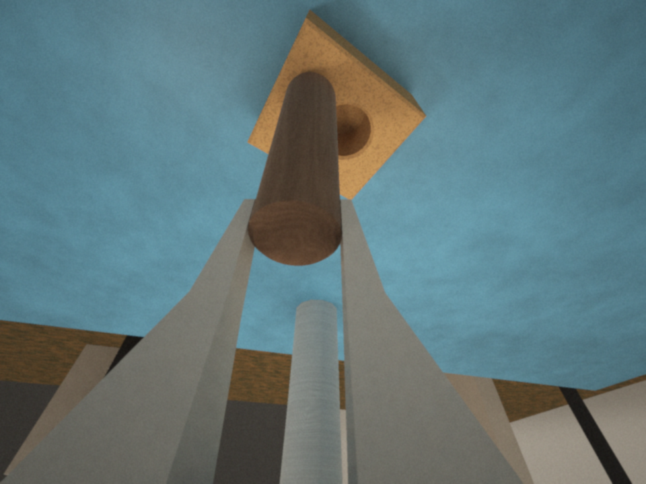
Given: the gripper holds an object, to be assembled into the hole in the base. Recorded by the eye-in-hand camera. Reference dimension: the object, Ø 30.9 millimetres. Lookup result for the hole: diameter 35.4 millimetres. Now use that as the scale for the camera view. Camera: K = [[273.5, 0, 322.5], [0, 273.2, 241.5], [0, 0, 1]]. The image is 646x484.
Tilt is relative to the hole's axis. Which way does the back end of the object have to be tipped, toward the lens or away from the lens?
Toward the lens
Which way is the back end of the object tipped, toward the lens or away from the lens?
Away from the lens
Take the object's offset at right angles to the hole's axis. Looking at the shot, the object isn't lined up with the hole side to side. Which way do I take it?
Right
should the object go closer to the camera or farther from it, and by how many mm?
farther from the camera, 22.2 mm
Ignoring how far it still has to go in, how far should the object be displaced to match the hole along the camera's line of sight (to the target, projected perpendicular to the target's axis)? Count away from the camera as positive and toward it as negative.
+22.2 mm
